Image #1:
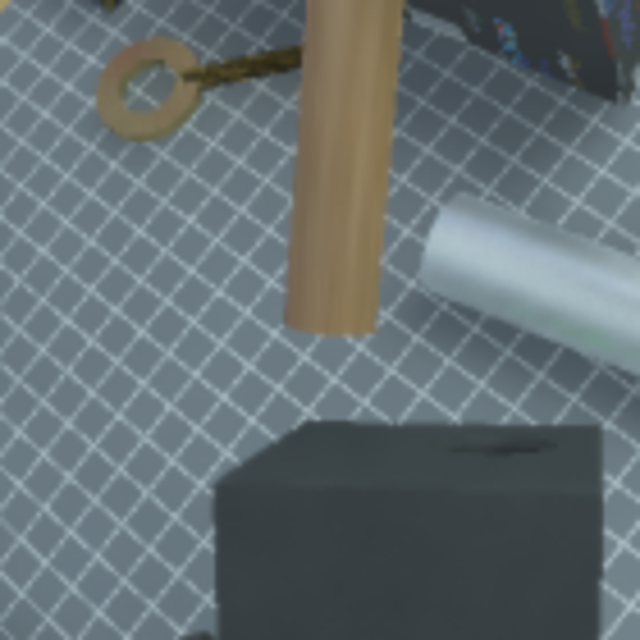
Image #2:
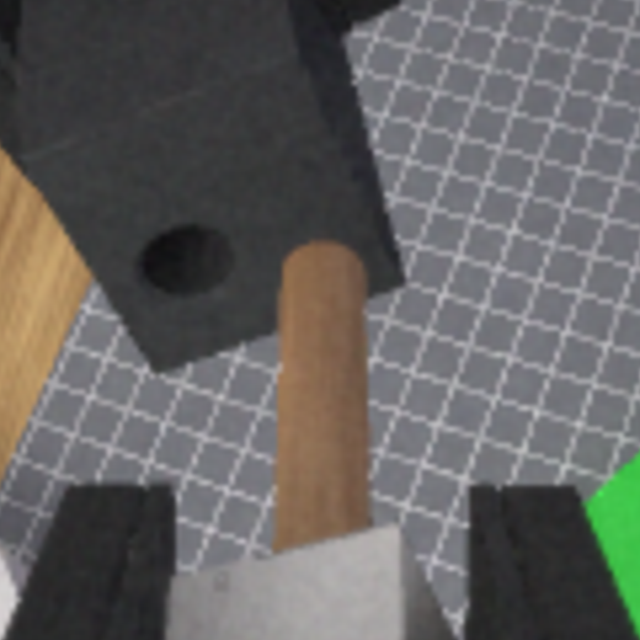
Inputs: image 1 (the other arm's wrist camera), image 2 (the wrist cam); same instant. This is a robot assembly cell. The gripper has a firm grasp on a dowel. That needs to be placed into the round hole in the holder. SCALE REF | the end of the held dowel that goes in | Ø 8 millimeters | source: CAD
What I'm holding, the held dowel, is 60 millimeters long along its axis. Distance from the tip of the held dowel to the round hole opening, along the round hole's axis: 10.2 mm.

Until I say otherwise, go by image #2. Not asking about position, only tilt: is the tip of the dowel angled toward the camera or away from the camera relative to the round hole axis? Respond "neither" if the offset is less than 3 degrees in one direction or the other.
Away

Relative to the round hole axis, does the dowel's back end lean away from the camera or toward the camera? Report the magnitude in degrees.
5.0 degrees toward

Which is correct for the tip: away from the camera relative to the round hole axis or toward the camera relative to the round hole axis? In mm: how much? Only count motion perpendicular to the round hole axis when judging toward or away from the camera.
5.2 mm toward

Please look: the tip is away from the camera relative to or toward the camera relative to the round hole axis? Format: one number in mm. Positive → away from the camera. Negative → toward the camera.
-5.2

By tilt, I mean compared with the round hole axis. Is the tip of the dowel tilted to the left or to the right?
The tip is tilted to the right.
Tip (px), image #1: [330, 326]
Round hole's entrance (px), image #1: [493, 443]
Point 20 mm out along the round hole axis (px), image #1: [494, 212]
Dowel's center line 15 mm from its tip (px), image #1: [343, 152]
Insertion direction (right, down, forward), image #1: [0.00, 0.99, 0.15]
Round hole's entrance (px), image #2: [188, 267]
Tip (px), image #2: [323, 275]
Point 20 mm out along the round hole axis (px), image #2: [204, 405]
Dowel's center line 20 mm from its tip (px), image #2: [323, 413]
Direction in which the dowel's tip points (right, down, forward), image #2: [0.00, -0.59, 0.81]
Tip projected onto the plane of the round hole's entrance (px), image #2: [310, 209]
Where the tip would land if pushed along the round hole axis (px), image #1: [330, 443]

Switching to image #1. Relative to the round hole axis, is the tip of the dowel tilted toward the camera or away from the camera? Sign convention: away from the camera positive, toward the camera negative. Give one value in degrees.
7.4

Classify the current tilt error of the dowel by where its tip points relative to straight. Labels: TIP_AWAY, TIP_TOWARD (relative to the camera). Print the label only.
TIP_AWAY
